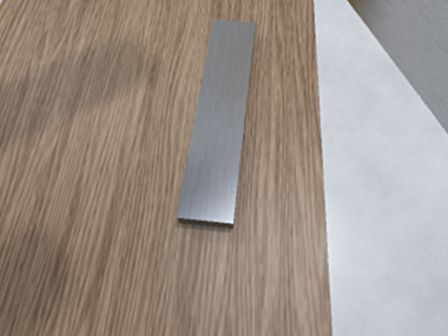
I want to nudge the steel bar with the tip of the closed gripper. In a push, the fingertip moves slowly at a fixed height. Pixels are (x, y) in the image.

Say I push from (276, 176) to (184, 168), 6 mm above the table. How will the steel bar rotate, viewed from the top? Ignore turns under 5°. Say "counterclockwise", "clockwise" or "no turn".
clockwise
